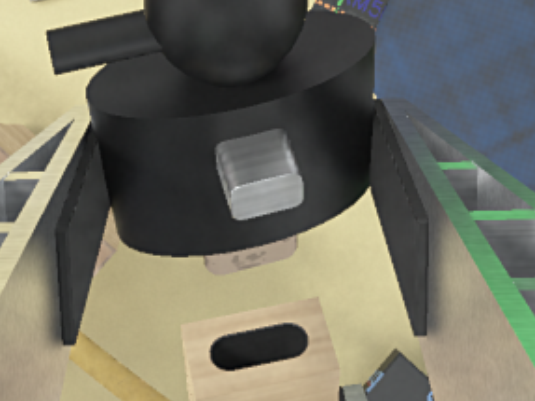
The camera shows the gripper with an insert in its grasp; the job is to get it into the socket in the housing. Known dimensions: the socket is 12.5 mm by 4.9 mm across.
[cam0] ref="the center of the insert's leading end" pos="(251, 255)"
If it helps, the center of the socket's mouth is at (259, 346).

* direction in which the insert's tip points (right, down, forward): [0.05, 0.71, 0.70]
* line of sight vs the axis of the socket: 31°
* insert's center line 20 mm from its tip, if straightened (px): (247, 144)
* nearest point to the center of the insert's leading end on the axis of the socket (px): (257, 254)
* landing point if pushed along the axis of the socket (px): (253, 347)

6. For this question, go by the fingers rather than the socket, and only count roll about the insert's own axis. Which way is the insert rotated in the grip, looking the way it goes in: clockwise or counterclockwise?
counterclockwise

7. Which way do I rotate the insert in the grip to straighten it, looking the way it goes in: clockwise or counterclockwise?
clockwise

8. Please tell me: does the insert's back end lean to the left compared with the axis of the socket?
yes

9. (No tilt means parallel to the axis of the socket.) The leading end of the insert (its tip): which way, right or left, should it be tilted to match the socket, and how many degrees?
Left, 2°

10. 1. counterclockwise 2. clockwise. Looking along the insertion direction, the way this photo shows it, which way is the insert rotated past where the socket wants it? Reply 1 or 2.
1

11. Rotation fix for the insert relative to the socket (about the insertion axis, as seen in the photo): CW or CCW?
CW

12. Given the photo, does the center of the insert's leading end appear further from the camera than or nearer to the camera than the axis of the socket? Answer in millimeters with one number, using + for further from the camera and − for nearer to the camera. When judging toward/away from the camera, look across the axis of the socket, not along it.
0
